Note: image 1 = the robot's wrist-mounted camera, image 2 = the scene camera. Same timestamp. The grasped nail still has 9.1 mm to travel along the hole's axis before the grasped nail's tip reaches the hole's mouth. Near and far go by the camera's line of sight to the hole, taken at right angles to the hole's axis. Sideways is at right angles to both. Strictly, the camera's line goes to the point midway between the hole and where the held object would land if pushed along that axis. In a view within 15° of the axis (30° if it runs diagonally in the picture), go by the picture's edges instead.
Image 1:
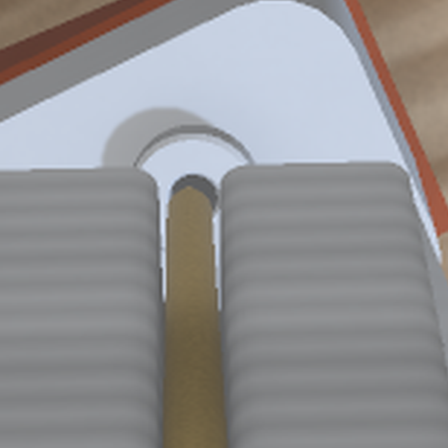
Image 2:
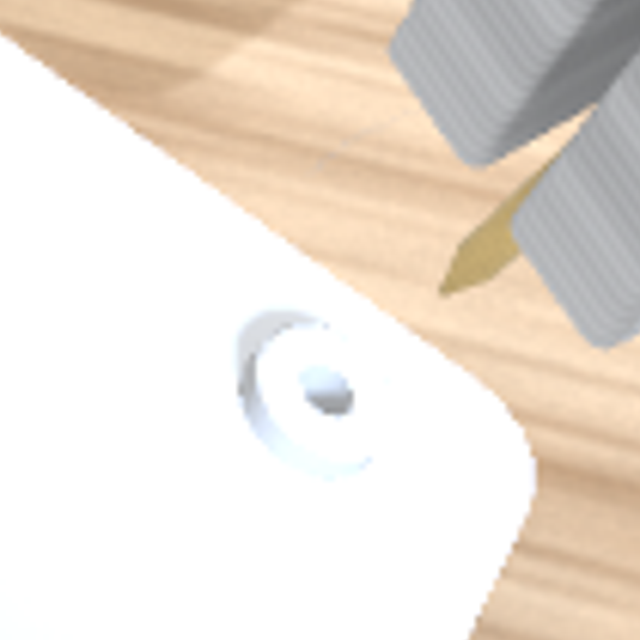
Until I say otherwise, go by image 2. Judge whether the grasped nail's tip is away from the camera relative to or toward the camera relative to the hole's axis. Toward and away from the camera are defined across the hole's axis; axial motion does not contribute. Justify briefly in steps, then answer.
Image 2: tip at x=441, y=293, hole at x=329, y=387
Image 1: tip at x=188, y=189, hole at x=193, y=199
Let g be the gap along the axis, d the offset away from image 2's camera, and s the offset to the right in image 2
s ≈ 1.3 mm
In image 2 it looks 8.7 mm out along the axis: 0.69 g + 0.72 d = 8.7
In image 1 it looks -0.6 mm out along the axis: 0.3 g - 0.84 d - 0.44 s = -0.6
Solving: g = 9.2 mm, d = 3.3 mm
Answer: away
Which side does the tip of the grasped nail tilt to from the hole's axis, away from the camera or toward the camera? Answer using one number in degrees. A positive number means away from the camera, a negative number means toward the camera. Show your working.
Tip at x=441, y=293
10 mm back along its center line: x=528, y=213
If it were straight, that would be at x=523, y=202
The difference has a component of 4.8 px toward the camera
At about 11.65 px/mm, that's 4.8 / 11.65 = 0.4 mm
Its rear end leans asin(0.4 / 10) = 2° that way, so its tip points away from the camera
Answer: +2
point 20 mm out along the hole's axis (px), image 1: x=173, y=299
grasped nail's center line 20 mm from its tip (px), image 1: x=191, y=308
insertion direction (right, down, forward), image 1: [0.05, -0.42, 0.91]
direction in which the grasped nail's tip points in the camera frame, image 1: [-0.02, -0.44, 0.90]
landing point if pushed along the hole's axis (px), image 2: x=370, y=373
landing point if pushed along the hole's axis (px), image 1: x=196, y=151
